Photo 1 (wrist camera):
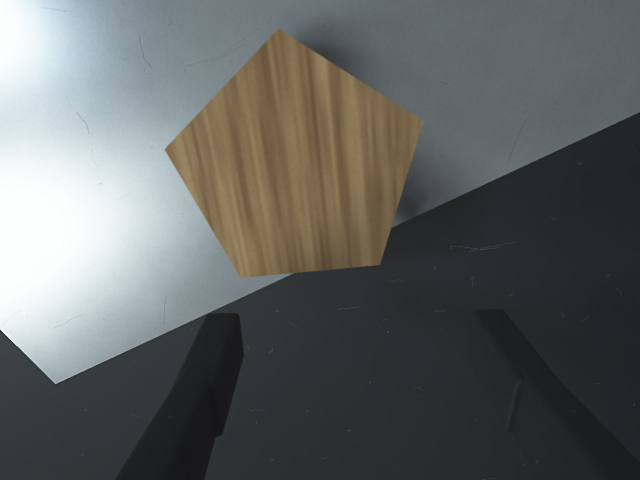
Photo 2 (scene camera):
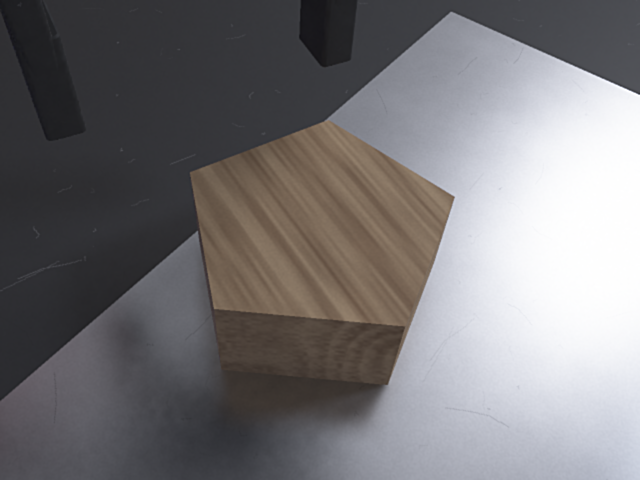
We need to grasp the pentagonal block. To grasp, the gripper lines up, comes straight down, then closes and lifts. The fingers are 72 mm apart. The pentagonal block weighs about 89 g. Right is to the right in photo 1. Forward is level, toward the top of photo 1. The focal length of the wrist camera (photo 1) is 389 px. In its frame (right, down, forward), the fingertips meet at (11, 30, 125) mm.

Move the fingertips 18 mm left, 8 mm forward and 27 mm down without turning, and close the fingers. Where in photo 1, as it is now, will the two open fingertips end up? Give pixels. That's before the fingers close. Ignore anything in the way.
(206, 273) and (397, 270)

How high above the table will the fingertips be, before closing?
28 mm

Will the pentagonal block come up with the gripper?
Yes.

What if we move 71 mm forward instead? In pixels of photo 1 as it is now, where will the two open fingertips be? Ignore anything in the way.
(220, 101) and (508, 96)

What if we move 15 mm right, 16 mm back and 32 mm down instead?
(296, 319) and (470, 316)

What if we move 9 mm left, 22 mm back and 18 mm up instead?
(206, 433) and (447, 429)
